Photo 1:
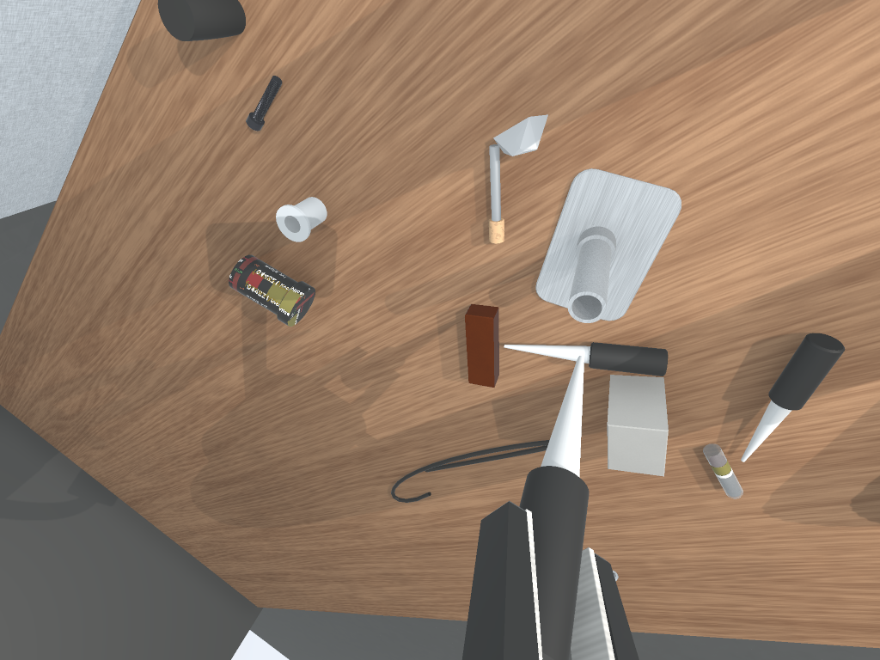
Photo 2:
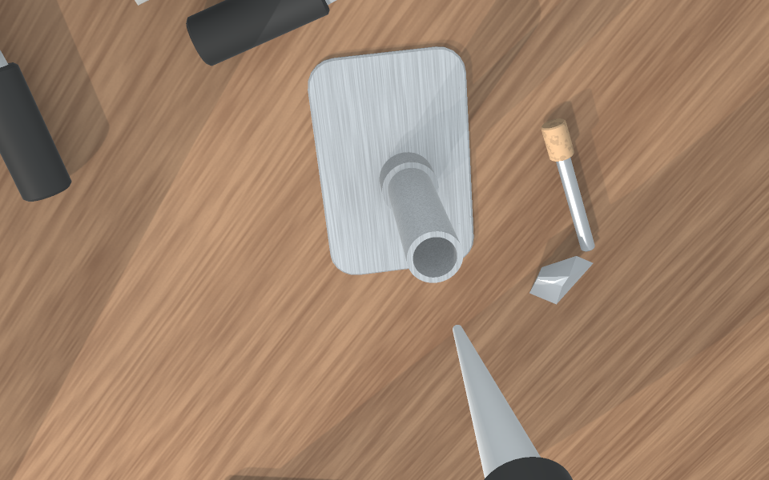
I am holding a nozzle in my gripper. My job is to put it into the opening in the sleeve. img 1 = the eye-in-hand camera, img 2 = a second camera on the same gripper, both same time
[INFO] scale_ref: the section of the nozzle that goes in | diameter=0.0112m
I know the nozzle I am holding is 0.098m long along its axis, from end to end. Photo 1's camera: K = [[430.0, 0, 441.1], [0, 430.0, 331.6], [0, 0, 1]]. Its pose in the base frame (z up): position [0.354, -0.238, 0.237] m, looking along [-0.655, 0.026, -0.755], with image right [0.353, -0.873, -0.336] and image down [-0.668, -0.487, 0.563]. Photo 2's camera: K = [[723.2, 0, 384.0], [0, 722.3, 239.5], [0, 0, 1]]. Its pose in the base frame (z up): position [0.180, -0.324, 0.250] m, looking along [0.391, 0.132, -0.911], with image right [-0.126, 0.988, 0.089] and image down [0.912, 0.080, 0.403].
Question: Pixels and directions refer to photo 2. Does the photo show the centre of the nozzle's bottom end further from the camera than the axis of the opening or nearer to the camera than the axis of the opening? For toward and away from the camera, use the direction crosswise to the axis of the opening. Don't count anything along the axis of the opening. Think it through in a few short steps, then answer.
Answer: Photo 2: tip at [457, 328], opening at [435, 257]
Photo 1: tip at [581, 358], opening at [586, 307]
Let g be the gap along the axis, d the offset away from photo 2's camera, and s the offset to the right in photo 2
s ≈ -0.8 mm
In photo 2 it looks 17.4 mm out along the axis: 0.45 g + 0.89 d = 17.4
In photo 1 it looks 18.4 mm out along the axis: 0.52 g - 0.85 d + 0.01 s = 18.4
Solving: g = 36.9 mm, d = 0.9 mm
Final answer: further
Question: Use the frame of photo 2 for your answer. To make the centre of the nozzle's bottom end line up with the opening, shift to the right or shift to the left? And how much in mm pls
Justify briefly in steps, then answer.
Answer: Tip at [457, 328], opening at [435, 257]
Gap along the axis ≈ 36.8 mm
Pushed straight in, it lands at [433, 261]
Its miss has a component of 2.7 px to the left
Scale that way ≈ 3.59 px/mm
Offset = 2.7 / 3.59 = 0.8 mm
Final answer: right, 0.8 mm
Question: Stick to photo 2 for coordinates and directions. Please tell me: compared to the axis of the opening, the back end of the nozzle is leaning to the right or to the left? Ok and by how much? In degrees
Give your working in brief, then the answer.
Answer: Tip at [457, 328]
30 mm back along its center line: [487, 404]
If it were straight, that would be at [485, 407]
The difference has a component of 3.4 px to the right
At about 5.14 px/mm, that's 3.4 / 5.14 = 0.7 mm
Its back end leans asin(0.7 / 30) = 1° that way, so its tip points to the left
Final answer: right, 1 degree
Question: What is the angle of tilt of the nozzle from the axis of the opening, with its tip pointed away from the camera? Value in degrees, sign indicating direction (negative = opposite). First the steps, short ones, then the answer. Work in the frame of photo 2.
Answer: If it were straight, the nozzle would be seen about 33° from end-on
It's seen about 32° from end-on
Its back end leans 33 - 32 = 1° nearer to the camera, so its tip points further from the camera
Final answer: 1
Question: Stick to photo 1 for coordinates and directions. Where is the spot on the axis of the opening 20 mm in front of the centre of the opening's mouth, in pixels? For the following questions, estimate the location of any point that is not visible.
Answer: [582, 333]
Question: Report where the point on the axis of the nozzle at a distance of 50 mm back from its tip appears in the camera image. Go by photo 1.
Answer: [560, 469]
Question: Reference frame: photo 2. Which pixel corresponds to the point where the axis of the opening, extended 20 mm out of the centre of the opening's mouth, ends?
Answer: [447, 291]
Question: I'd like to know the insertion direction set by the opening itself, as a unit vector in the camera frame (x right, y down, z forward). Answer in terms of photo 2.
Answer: [-0.09, -0.40, 0.91]
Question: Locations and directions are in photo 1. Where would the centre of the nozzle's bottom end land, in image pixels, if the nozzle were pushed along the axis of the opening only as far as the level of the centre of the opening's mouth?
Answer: [588, 306]
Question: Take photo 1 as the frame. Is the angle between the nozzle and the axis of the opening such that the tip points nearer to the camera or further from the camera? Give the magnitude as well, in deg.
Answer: nearer, 1 degree
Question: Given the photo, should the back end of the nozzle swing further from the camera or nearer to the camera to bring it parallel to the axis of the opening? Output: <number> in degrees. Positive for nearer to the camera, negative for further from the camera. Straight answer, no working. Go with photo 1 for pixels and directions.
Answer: 1
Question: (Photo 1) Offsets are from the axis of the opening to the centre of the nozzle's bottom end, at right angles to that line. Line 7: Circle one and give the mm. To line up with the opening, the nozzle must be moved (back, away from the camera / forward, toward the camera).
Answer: Back, away from the camera, 0.9 mm
